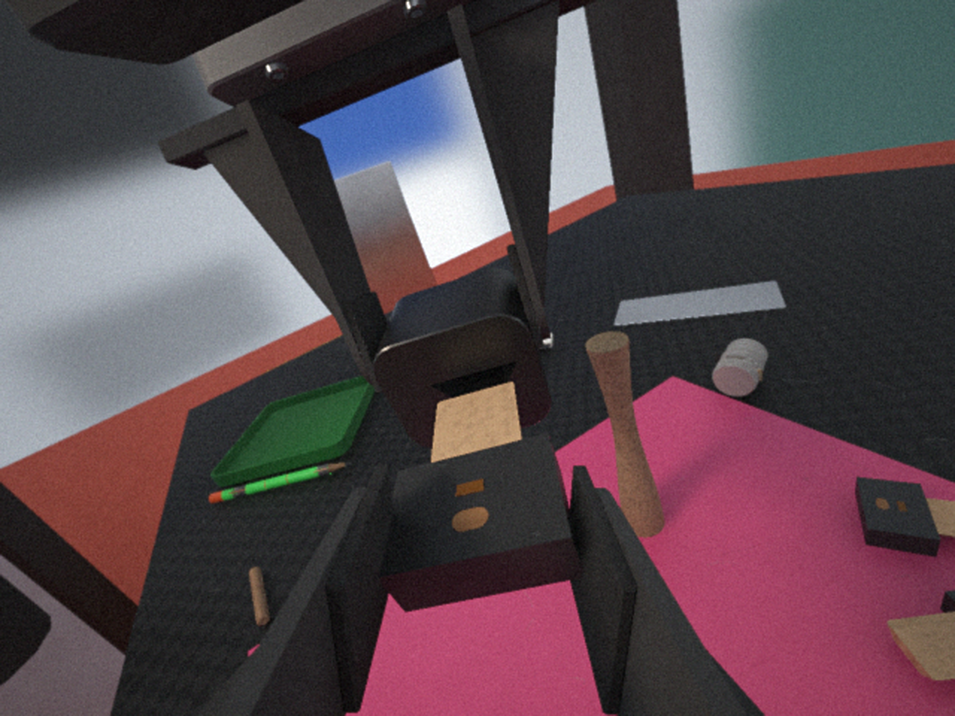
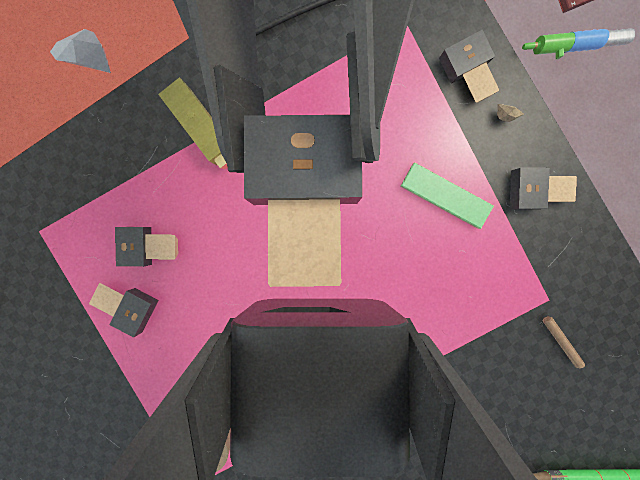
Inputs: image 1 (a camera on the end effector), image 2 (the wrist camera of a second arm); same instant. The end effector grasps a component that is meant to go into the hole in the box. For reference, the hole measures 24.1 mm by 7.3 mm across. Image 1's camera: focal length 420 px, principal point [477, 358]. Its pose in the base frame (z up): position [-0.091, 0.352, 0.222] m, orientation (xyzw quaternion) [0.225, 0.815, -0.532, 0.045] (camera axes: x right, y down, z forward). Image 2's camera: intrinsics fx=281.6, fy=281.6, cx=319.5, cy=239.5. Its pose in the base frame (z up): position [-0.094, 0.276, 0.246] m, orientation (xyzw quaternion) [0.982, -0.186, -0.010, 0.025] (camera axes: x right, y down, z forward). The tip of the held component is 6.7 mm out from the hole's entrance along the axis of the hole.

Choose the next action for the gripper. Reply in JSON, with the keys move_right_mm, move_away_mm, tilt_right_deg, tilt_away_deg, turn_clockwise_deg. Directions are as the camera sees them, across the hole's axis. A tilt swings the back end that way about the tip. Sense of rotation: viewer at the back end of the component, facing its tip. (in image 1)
{"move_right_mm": -0.3, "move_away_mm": 0.2, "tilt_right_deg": -1, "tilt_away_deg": 0, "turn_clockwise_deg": 0}
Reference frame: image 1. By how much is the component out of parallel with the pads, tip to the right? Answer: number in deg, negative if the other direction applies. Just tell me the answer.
-1
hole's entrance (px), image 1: [477, 384]
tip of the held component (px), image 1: [478, 399]
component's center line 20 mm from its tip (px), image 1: [479, 458]
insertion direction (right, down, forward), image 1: [0.00, -0.54, 0.84]
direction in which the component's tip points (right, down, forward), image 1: [-0.01, -0.53, 0.85]
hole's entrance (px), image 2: [306, 309]
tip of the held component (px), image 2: [305, 285]
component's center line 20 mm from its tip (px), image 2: [304, 213]
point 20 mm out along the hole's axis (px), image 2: [306, 237]
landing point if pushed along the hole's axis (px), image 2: [305, 309]
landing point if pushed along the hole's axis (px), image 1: [478, 383]
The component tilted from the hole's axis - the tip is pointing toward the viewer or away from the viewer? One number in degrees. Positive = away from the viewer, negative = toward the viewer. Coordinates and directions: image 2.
0
